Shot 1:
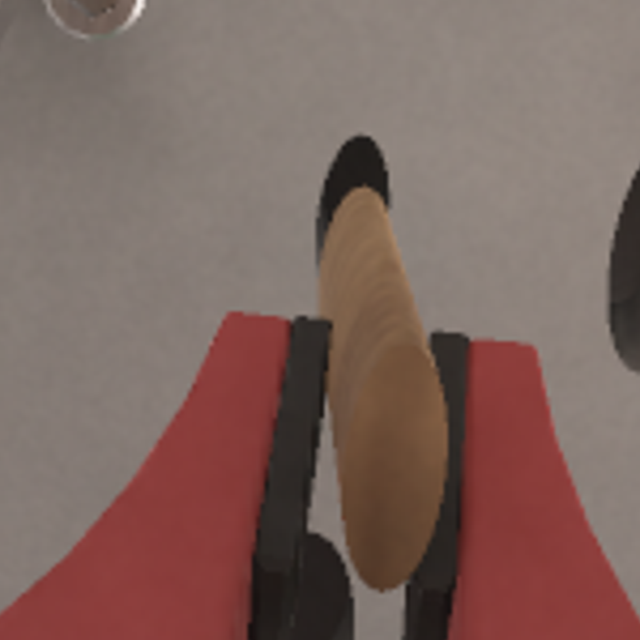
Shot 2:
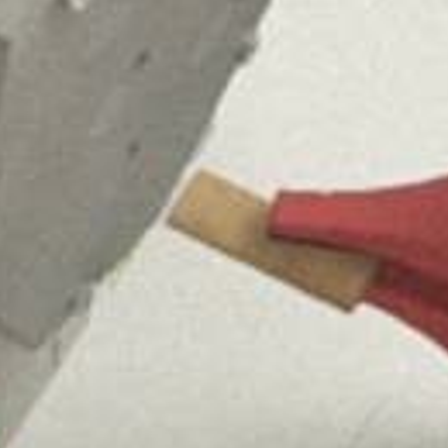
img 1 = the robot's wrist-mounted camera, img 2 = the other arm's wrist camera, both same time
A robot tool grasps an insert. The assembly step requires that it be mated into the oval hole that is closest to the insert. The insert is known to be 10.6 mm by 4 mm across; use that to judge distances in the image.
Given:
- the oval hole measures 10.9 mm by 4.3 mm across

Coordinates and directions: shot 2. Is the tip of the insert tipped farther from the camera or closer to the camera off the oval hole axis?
Farther
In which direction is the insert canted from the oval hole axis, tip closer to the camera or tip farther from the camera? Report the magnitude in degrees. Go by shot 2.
Farther, 4°
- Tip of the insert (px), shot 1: (355, 279)
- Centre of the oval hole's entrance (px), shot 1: (352, 221)
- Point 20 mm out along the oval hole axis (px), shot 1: (344, 325)
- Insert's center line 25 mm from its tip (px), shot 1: (386, 434)
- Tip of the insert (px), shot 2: (183, 196)
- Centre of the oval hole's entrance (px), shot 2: (119, 171)
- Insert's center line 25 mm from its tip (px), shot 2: (340, 272)
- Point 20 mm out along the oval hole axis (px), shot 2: (244, 231)
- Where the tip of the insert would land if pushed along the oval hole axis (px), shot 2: (121, 166)
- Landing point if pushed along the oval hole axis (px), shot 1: (358, 232)
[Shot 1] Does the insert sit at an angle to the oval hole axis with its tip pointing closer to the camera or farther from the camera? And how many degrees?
Farther, 2°
